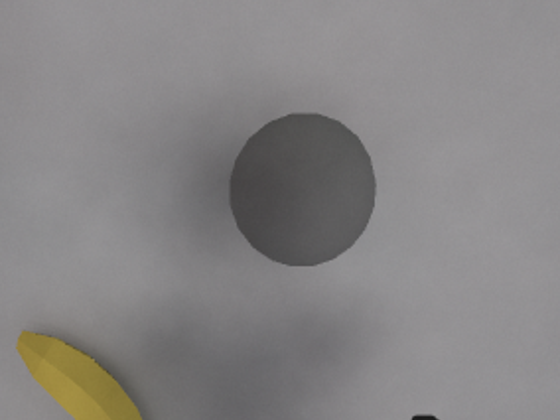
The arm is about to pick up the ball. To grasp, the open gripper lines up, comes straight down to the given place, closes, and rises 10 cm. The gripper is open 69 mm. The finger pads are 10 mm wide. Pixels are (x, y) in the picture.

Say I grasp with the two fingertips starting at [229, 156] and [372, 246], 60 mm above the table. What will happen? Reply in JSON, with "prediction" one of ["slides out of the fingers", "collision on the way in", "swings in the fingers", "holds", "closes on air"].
{"prediction": "slides out of the fingers"}
